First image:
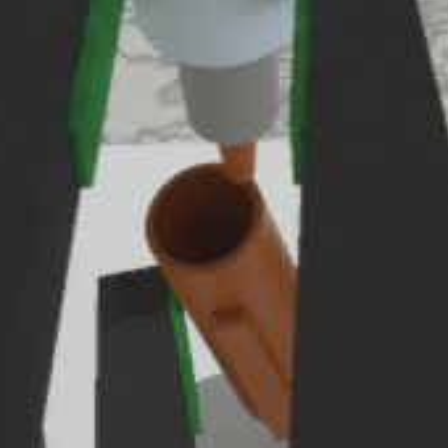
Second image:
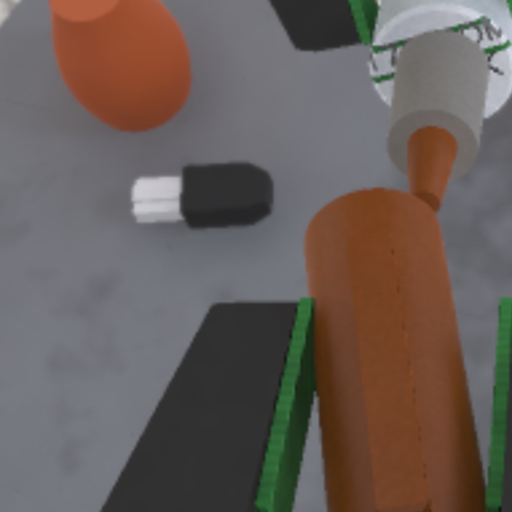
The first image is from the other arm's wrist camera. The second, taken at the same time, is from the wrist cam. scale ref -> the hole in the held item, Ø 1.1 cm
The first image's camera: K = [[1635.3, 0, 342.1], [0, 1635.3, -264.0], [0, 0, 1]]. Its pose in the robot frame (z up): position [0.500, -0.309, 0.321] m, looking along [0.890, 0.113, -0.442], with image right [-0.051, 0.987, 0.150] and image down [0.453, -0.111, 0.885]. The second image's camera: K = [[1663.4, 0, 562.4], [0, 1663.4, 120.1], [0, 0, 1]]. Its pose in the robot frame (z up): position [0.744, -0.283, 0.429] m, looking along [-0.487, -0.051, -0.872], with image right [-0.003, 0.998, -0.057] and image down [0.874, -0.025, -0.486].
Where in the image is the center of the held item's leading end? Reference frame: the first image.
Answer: (203, 216)

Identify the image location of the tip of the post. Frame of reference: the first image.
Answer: (240, 170)

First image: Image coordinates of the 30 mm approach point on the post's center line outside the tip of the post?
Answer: (259, 337)

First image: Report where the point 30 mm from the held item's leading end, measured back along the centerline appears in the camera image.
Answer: (268, 339)

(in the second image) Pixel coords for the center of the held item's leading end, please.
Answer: (372, 236)

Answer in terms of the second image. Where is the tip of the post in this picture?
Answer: (424, 204)

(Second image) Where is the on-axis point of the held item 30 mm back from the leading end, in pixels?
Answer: (405, 490)

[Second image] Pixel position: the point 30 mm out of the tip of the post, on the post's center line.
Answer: (395, 422)

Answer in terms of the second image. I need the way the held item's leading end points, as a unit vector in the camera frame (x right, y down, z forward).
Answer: [-0.18, -0.64, 0.75]

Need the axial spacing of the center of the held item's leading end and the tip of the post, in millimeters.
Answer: 6 mm

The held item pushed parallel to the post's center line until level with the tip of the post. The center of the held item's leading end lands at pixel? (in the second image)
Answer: (378, 200)

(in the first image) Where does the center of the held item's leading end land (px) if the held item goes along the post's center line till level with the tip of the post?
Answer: (198, 182)

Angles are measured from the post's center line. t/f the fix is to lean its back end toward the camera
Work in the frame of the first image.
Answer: true

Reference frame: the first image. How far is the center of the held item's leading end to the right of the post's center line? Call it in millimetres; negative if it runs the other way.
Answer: -4

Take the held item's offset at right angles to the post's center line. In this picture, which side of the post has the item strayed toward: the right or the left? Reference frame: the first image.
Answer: It has strayed toward the left.

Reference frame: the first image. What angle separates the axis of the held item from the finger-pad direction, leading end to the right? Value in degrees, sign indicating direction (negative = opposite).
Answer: -10.8

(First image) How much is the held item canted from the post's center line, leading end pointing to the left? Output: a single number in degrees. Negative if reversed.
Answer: 10.6

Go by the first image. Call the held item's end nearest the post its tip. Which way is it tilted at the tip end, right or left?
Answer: left

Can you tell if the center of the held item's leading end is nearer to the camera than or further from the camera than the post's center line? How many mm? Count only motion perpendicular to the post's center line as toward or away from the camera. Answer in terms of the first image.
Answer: nearer, 1 mm

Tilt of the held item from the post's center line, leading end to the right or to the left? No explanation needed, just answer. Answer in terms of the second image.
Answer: left

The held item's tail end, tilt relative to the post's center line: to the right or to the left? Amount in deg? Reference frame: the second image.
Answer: right, 11.8 degrees

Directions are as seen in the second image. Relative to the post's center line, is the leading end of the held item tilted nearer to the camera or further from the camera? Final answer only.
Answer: nearer

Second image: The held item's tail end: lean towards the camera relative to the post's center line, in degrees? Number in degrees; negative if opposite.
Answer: -4.2
